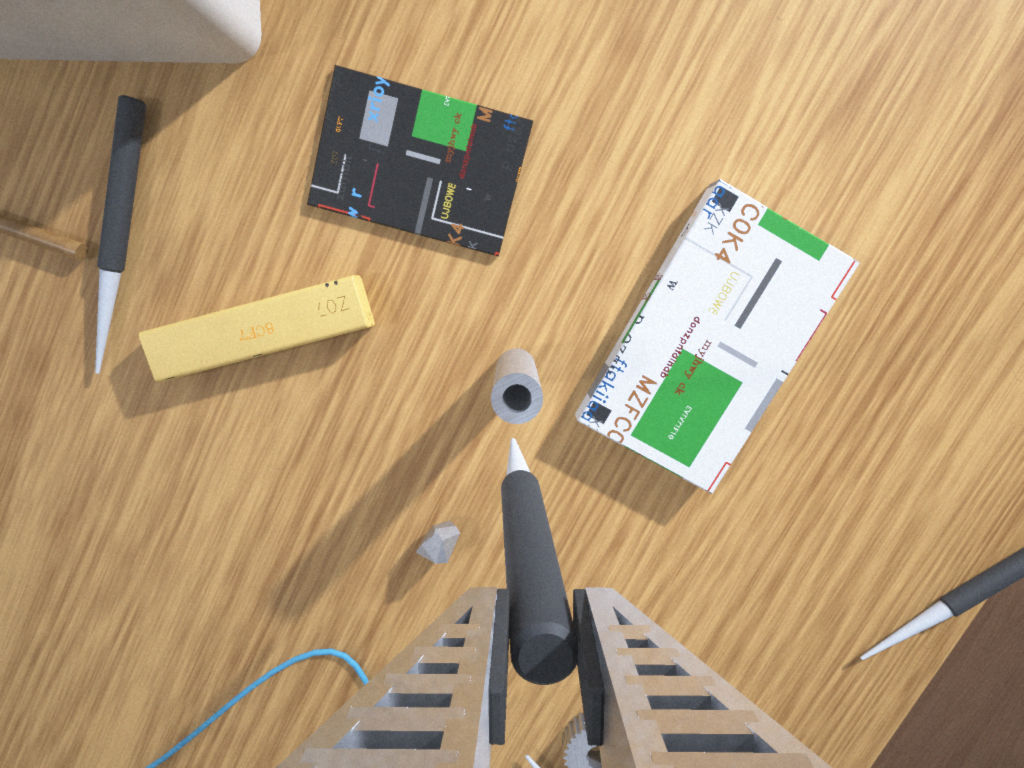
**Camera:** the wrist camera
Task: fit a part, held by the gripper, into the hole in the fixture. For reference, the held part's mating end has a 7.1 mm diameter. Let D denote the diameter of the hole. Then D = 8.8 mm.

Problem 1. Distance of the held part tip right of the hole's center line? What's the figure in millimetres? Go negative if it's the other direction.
-1.2
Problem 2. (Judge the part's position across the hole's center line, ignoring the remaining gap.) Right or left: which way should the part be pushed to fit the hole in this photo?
It should be pushed to the right.
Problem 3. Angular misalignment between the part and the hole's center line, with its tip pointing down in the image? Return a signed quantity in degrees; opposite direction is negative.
0
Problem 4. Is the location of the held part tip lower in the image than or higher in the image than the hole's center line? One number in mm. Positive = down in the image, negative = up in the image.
12.4
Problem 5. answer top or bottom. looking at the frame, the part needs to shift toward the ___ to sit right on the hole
top
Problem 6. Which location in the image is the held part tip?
(513, 440)
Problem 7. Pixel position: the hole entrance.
(517, 398)
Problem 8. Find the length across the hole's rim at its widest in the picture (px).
29 px
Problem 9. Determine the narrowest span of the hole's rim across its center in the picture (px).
29 px
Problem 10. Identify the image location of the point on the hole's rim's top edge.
(517, 384)
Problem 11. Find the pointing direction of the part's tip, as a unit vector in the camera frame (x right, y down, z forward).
[-0.04, -0.17, 0.98]
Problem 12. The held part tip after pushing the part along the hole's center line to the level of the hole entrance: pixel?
(513, 438)
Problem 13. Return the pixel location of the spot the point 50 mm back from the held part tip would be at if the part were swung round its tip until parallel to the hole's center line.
(513, 500)
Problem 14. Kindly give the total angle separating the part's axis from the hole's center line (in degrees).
2 deg
